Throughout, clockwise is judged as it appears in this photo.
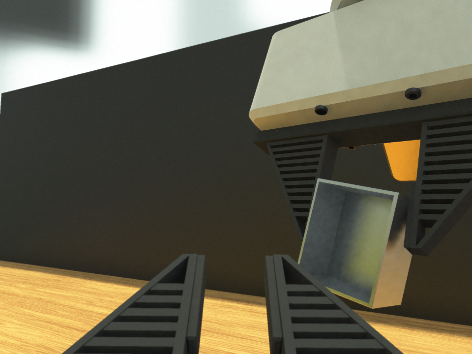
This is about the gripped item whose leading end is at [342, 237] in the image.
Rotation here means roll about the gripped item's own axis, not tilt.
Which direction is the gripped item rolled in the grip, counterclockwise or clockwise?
Clockwise
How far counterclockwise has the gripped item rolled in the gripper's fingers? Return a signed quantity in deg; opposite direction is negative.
-11
